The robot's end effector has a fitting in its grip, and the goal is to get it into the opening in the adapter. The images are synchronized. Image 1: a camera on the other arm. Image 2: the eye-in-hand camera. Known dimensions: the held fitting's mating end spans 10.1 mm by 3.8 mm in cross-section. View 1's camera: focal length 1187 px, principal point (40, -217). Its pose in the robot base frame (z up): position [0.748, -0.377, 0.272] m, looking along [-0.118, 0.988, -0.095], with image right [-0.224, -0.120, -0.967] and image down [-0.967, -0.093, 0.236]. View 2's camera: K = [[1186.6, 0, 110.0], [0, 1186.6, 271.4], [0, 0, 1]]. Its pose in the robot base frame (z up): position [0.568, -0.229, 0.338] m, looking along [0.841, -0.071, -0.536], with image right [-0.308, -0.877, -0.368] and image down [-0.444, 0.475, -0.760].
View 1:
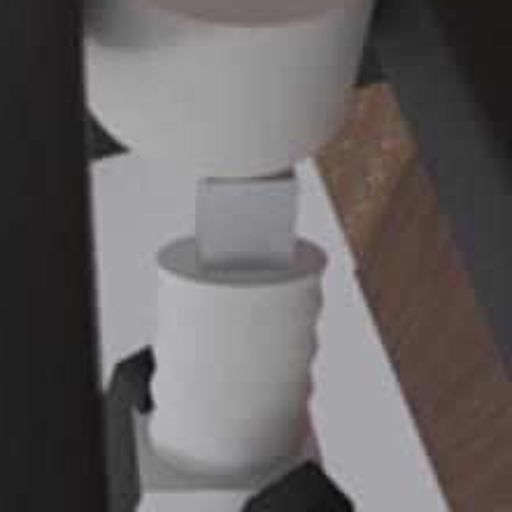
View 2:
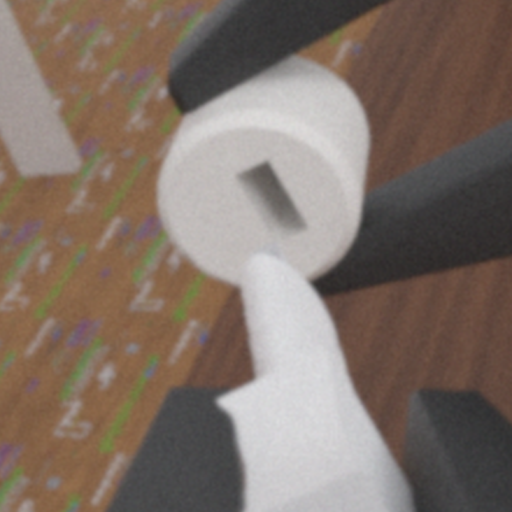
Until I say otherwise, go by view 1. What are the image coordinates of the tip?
(248, 169)

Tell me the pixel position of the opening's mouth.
(213, 92)

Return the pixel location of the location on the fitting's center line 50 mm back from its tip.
(224, 497)

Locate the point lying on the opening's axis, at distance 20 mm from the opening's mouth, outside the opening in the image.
(197, 210)

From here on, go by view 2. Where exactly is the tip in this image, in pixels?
(280, 277)

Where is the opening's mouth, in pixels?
(272, 202)

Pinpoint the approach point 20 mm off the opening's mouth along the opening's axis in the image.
(251, 279)

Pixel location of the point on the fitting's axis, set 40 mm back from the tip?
(322, 452)

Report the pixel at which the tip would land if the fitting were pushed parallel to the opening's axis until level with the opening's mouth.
(290, 229)

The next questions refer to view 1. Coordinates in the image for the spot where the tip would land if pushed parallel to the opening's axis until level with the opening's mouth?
(261, 94)

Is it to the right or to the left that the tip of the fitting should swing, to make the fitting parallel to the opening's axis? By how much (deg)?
Right, 3.7 degrees

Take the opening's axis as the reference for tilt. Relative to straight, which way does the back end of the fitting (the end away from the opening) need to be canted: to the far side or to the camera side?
Far side

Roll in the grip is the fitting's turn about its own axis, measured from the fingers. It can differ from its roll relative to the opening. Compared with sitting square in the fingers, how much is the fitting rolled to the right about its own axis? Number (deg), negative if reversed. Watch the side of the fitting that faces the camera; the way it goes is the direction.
-30.6

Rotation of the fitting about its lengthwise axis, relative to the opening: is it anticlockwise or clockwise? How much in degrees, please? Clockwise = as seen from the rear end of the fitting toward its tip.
Clockwise, 1.2 degrees

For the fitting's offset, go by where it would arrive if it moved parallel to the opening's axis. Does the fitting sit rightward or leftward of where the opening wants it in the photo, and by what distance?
Rightward, 5 mm
